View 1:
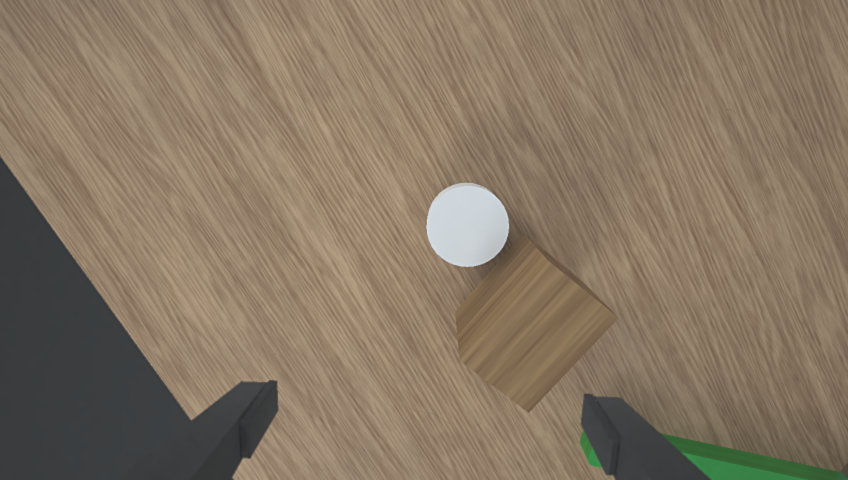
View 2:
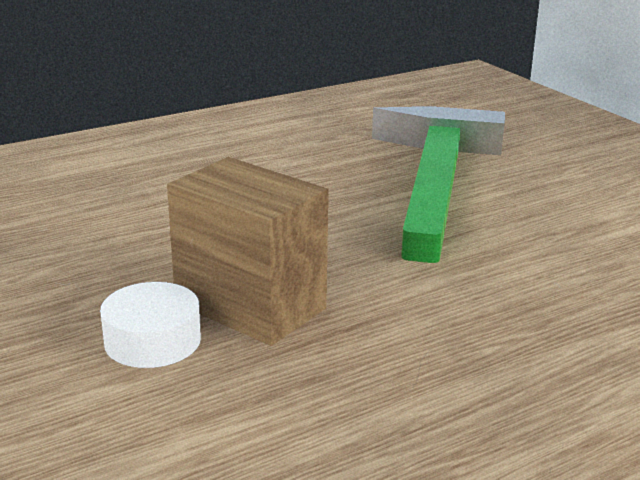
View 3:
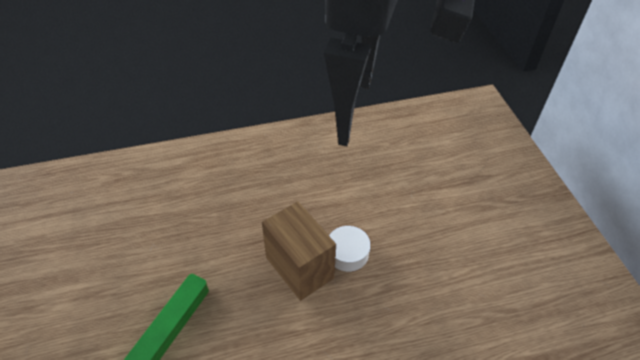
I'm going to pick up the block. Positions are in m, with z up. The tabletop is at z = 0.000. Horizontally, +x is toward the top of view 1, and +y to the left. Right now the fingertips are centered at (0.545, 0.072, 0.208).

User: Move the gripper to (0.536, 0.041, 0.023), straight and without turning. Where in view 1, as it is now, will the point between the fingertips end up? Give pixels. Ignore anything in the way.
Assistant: (485, 256)

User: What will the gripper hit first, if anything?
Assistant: The block

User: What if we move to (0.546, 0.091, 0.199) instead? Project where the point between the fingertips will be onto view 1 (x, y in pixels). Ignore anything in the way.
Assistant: (357, 379)

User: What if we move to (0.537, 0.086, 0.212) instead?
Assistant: (370, 439)

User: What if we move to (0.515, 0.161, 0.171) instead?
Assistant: (167, 420)
